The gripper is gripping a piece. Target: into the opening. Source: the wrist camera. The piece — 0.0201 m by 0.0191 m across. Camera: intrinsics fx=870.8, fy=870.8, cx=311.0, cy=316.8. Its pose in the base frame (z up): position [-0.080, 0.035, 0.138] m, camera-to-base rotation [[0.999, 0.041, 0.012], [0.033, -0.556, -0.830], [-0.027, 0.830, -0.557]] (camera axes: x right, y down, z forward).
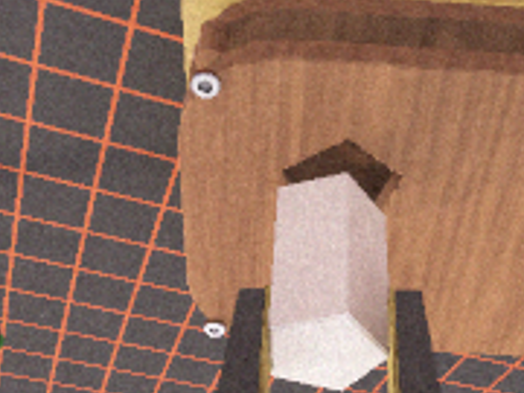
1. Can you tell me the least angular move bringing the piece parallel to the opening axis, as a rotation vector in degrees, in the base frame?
[0, 0, 0]
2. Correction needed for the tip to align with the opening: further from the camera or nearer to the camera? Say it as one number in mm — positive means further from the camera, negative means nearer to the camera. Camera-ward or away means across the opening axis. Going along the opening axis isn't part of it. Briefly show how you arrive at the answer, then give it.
Tip at (326, 212), opening at (341, 189)
Gap along the axis ≈ 6.4 mm
Pushed straight in, it lands at (326, 188)
Its miss has a component of 0.6 px nearer to the camera
Scale that way ≈ 4.06 px/mm
Offset = 0.6 / 4.06 = 0.1 mm
Answer: 0.1
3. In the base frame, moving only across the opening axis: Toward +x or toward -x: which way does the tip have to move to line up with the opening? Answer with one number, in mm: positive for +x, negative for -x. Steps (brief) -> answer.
Move to the right ≈ 2.8 mm, along [1.00, 0.05, -0.01]
Move further from the camera ≈ 0.2 mm, along [0.05, -0.99, 0.09]
x: 2.8 × 1.0 + 0.2 × 0.05 = 2.8 mm
Answer: 2.8
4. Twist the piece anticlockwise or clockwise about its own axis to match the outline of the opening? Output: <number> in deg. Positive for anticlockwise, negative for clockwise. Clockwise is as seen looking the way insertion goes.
15
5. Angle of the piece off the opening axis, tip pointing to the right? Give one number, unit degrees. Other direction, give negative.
0
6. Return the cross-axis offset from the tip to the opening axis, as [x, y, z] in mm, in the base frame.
[2.8, 0.0, 0.0]
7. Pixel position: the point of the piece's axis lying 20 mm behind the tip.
(325, 297)
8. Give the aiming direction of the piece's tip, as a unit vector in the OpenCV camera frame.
[0.02, -0.77, 0.63]
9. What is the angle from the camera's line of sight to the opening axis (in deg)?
42
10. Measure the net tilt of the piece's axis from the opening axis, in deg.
0
